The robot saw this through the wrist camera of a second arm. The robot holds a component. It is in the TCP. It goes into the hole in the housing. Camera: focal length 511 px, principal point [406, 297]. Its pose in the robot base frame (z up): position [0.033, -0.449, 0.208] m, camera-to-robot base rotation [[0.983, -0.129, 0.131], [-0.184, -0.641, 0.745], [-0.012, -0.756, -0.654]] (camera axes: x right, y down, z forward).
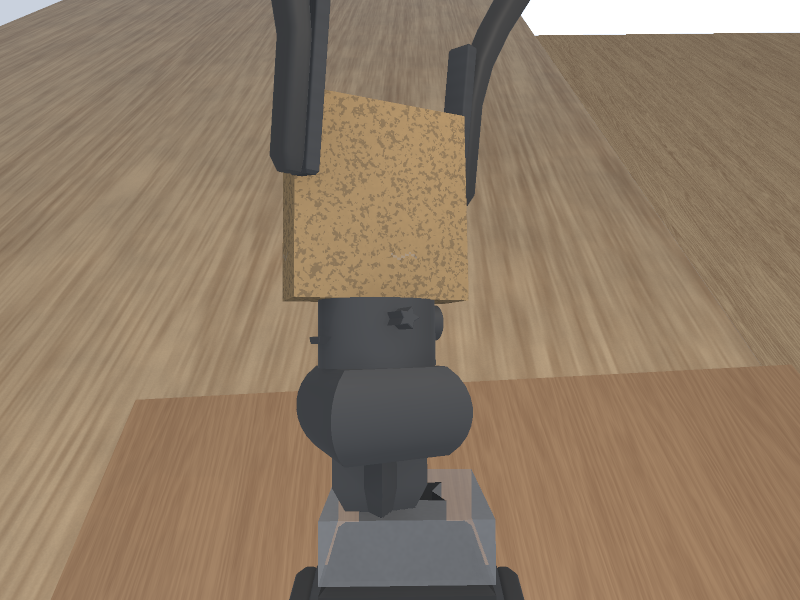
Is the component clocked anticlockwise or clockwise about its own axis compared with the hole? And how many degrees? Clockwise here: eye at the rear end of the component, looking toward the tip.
23° anticlockwise
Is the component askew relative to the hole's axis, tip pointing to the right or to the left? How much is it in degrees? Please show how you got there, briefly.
Tip at [379, 505]
50 mm back along its center line: [376, 187]
If it were straight, that would be at [378, 183]
The difference has a component of 2.7 px to the left
At about 6.27 px/mm, that's 2.7 / 6.27 = 0.4 mm
Its rear end leans asin(0.4 / 50) = 0° that way
=> 0°
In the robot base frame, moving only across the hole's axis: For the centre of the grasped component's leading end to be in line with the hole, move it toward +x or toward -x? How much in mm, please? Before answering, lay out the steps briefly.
Move to the right ≈ 4.2 mm, along [0.99, -0.16, -0.03]
Move further from the camera ≈ 8.5 mm, along [0.10, 0.72, -0.68]
x: 4.2 × 0.99 + 8.5 × 0.1 = 5.0 mm
=> 5.0 mm +x
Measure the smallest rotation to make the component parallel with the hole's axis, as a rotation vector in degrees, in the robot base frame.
[2, 0, 0]
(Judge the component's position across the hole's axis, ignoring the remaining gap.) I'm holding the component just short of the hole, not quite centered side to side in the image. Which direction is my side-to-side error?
Leftward.
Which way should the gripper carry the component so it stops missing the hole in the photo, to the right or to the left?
It should carry it to the right.
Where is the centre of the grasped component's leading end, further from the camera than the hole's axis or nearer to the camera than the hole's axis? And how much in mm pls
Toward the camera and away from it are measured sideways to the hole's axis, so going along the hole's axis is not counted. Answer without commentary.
8.5 mm nearer
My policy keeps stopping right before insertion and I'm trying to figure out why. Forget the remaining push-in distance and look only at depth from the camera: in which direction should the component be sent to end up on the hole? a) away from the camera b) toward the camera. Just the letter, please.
a
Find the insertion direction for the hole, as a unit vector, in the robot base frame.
[-0.13, -0.67, -0.73]
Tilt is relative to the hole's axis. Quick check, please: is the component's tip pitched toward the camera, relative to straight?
Yes
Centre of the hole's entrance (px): [405, 491]
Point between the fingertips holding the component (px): [385, 190]
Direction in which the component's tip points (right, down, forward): [0.01, 1.00, -0.08]
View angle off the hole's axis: 71°
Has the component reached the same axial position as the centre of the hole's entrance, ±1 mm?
Yes
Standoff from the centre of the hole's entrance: 0.7 mm
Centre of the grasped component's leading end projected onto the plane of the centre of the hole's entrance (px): [379, 510]
